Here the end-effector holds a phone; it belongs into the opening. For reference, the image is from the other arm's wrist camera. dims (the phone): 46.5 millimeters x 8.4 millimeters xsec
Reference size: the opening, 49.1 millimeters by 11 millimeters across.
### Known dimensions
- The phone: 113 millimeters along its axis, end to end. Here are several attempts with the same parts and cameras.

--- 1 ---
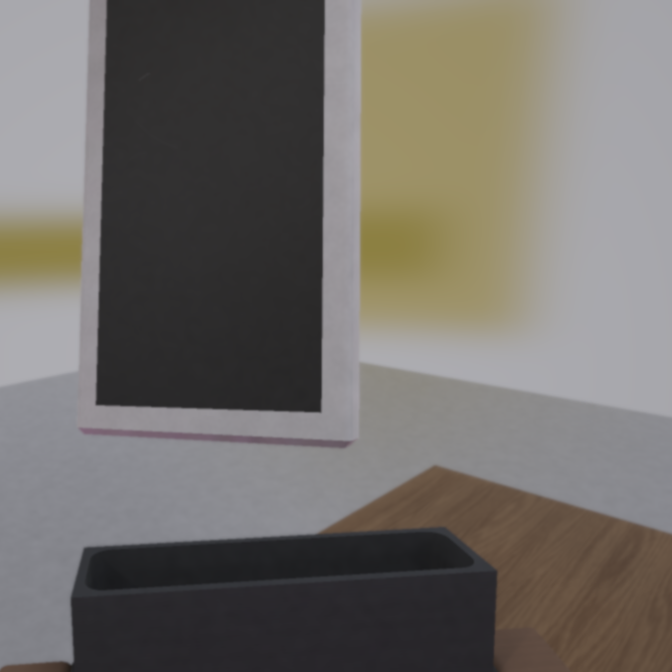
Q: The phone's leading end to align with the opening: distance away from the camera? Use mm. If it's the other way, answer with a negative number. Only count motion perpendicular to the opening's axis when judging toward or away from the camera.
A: -19.9
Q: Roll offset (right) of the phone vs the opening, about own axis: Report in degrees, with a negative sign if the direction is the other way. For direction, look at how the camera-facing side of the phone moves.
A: -28
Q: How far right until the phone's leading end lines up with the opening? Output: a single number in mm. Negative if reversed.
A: 9.8
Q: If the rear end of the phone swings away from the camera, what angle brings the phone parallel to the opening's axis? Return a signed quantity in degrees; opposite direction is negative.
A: -10

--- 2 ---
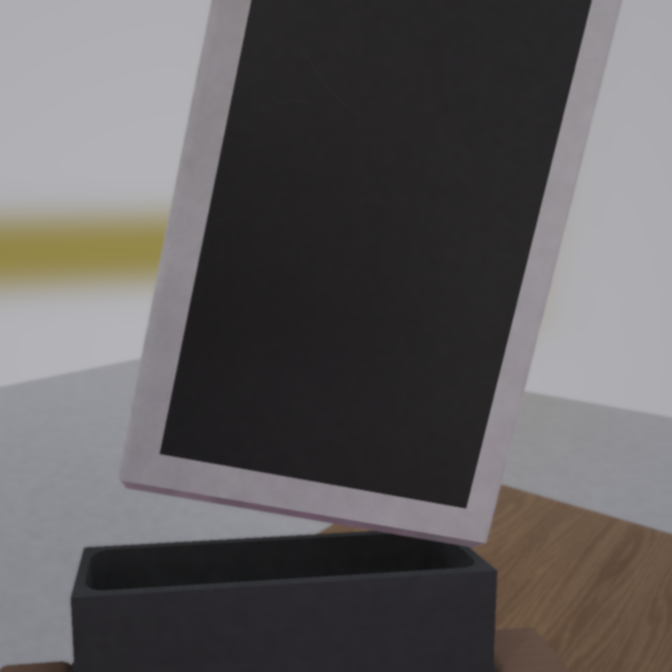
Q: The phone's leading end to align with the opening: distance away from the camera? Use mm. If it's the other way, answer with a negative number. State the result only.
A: 1.1
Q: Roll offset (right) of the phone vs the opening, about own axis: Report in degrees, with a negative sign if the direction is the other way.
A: 0
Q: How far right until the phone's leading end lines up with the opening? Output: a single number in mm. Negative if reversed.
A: -2.7
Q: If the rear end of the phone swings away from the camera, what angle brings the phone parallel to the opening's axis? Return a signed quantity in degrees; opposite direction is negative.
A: -4

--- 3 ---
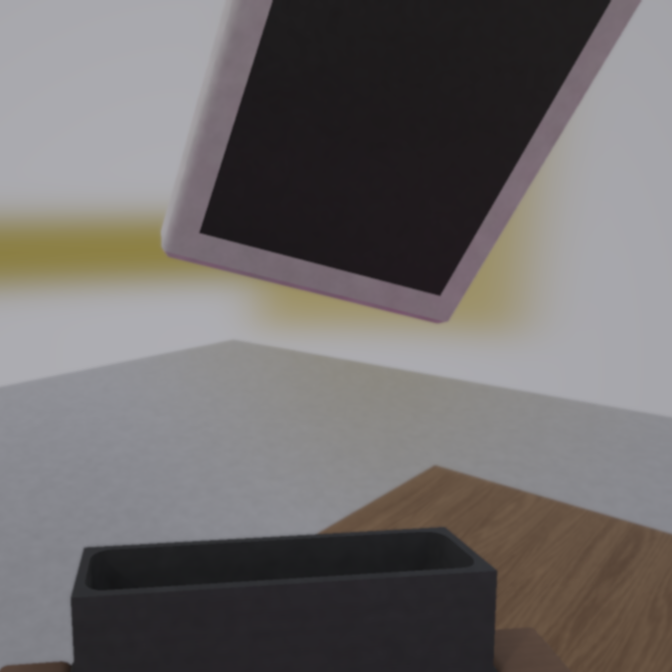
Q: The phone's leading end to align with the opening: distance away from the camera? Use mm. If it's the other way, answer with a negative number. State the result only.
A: -19.4
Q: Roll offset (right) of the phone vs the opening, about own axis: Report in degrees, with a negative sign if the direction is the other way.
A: 3
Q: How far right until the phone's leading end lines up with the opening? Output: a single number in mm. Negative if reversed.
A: -3.9
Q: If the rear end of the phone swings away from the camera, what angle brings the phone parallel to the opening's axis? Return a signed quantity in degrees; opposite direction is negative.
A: 23

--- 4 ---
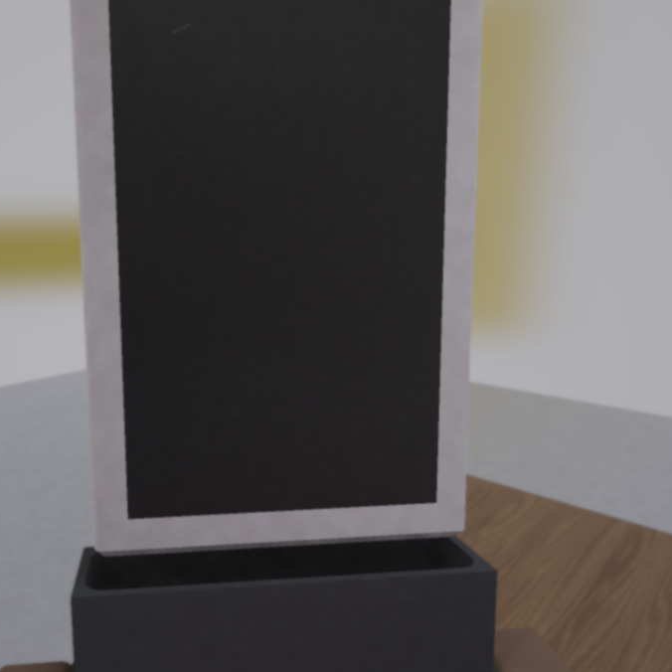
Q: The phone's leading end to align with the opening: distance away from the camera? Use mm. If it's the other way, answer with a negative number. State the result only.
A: 0.0
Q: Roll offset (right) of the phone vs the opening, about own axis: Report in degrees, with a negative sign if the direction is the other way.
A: 0
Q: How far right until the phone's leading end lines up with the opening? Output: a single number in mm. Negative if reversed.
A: 0.0
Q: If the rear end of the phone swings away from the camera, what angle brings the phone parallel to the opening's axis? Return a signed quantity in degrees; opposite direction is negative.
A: 0
